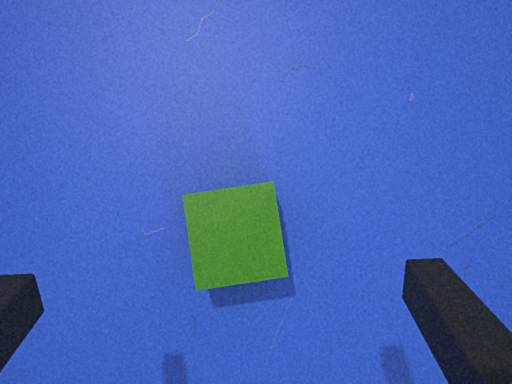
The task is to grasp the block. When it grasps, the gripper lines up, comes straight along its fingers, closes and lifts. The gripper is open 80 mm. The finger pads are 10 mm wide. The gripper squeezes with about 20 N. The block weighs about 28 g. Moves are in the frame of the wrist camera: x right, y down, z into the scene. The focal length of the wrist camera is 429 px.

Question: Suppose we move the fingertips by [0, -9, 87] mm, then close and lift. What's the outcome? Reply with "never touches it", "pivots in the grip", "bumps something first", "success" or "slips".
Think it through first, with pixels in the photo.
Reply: Open fingertips: [144, 224] and [333, 217]
Their height above the table: 6 mm
Way in: clear.
The fingers overlap it by 23 mm from their tips.
Width at the pads: 36 mm
Once gripped, the pads press on it head-on.
Weight: about 28 g
Center of mass: [236, 234]
The pads can hold that.
Answer: success

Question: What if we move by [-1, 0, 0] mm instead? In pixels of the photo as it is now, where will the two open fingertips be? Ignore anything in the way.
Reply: [34, 293] and [398, 279]

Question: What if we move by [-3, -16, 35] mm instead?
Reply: [89, 213] and [354, 203]

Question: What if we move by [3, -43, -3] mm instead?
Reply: [44, 95] and [422, 79]
